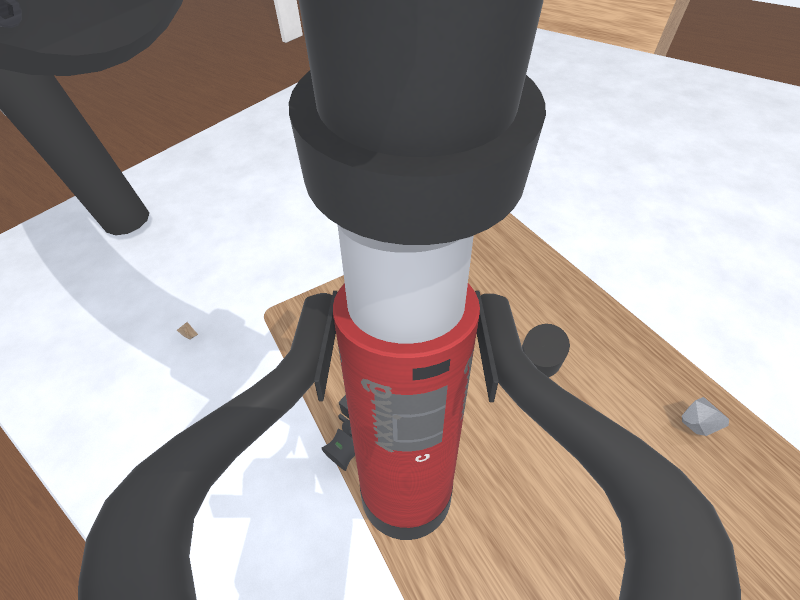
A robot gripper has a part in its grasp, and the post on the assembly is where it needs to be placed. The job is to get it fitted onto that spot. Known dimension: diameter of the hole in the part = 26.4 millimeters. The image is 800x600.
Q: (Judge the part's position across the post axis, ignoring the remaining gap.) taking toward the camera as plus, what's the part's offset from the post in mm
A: +4.1 mm
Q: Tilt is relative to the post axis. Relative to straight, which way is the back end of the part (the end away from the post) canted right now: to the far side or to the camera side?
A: Camera side
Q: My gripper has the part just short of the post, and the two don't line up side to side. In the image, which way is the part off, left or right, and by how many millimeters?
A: Right, 1.4 mm
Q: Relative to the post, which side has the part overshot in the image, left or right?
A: Right
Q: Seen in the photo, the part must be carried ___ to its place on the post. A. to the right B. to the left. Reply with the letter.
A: B
